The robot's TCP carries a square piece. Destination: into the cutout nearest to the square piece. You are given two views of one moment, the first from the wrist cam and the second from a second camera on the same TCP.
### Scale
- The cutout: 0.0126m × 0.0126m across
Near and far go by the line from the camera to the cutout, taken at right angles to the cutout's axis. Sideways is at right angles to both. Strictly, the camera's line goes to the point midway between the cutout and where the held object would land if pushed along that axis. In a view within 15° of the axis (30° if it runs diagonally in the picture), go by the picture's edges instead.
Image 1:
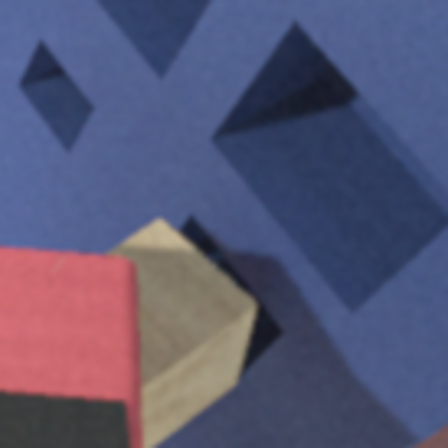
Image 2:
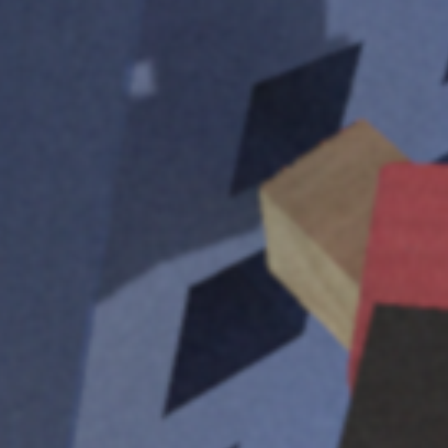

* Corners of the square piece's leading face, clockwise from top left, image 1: [169, 224], [255, 301], [236, 371], [156, 294]
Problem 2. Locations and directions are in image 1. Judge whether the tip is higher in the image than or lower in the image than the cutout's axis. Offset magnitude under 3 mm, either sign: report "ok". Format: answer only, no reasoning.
ok
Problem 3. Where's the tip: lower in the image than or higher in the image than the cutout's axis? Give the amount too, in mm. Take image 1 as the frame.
Higher, 0.6 mm
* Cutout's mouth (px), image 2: [297, 118]
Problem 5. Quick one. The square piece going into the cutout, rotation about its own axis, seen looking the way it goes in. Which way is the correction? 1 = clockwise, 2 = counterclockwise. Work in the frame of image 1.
1
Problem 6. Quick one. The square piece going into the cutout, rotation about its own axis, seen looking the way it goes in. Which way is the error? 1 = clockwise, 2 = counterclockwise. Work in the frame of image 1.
2
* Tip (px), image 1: [203, 297]
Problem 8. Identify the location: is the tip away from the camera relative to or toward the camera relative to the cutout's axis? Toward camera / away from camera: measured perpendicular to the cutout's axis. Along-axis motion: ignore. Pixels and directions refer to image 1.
Toward
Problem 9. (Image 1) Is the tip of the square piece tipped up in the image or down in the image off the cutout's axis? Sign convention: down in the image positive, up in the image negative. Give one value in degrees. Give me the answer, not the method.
-2
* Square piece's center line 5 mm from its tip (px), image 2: [348, 224]
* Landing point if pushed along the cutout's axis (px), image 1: [233, 278]
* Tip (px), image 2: [312, 189]
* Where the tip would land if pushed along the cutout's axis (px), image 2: [285, 163]
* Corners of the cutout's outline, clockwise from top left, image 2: [252, 84], [364, 39], [336, 148], [227, 199]
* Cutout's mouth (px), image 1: [210, 301]
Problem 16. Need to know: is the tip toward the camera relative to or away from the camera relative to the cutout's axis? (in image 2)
Away
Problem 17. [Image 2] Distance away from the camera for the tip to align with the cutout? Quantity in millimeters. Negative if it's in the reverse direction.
-3.8
